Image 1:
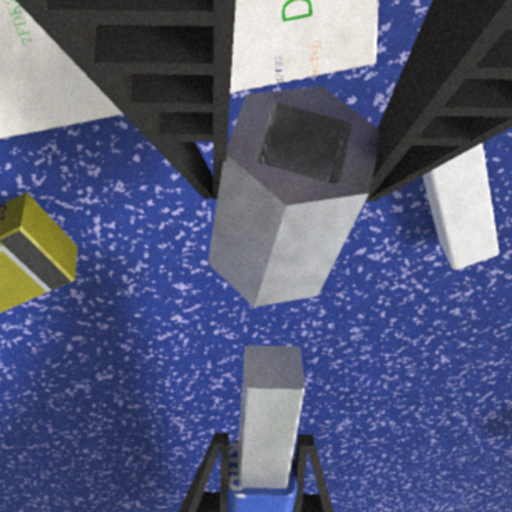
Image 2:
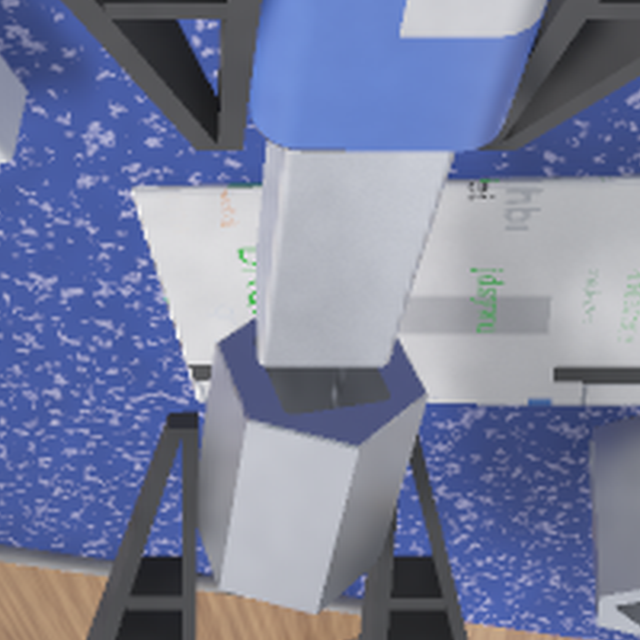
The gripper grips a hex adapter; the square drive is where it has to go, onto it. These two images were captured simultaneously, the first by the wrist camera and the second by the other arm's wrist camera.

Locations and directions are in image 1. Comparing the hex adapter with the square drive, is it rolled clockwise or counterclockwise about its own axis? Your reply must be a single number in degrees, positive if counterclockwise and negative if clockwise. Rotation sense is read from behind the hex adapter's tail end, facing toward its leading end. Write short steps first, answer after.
Across its leading end, its midline runs from (216, 238) to (323, 269)
Matched to the square drive, that would run from (214, 249) to (324, 257)
So it's rolled about 15° clockwise
Final answer: -15
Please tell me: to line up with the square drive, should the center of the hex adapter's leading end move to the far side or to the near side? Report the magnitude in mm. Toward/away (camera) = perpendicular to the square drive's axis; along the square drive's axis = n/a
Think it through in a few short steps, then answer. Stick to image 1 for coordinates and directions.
Image 1: leading end at (269, 253), square drive at (274, 366)
Image 2: leading end at (321, 367), square drive at (321, 307)
Let g be the gap along the axis, d the offset away from image 1's camera, and s the offset to the right in image 1
s ≈ -3.4 mm
In image 1 it looks 22.2 mm out along the axis: 0.67 g + 0.74 d + 0.01 s = 22.2
In image 2 it looks 6.9 mm out along the axis: 0.47 g - 0.83 d + 0.3 s = 6.9
Solving: g = 26.9 mm, d = 5.7 mm
Final answer: near side, 5.7 mm
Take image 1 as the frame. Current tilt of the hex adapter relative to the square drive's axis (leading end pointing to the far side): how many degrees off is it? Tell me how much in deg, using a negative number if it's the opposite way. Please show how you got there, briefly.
If it were straight, the hex adapter would be seen about 52° from end-on
It's seen about 34° from end-on
Its tail end leans 52 - 34 = 18° to the near side, so its leading end points to the far side
Final answer: 18
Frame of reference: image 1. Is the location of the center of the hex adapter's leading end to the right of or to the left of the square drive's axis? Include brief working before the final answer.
Leading end at (269, 253), square drive at (274, 366)
Gap along the axis ≈ 27.0 mm
Pushed straight on, it lands at (260, 346)
Its miss has a component of 15.3 px left
Scale that way ≈ 4.45 px/mm
Offset = 15.3 / 4.45 = 3.4 mm
Final answer: left
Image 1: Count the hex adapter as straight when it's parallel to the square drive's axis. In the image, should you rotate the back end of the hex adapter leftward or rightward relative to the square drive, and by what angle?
Leftward, 7°
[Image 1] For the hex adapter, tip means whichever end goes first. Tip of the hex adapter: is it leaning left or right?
Left.
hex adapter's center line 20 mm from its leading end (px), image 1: (289, 191)
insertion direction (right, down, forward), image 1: [0.00, 0.74, 0.68]
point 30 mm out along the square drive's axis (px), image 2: (298, 425)
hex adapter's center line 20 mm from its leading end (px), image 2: (297, 477)
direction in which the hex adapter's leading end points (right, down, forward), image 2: [0.08, -0.69, -0.72]
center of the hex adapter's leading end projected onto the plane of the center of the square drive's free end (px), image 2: (345, 253)
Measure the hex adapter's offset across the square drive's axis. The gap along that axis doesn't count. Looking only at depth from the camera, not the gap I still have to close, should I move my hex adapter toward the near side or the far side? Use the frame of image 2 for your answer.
Toward the near side.
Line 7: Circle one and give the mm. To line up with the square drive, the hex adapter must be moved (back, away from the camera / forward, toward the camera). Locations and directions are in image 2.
Forward, toward the camera, 6.5 mm
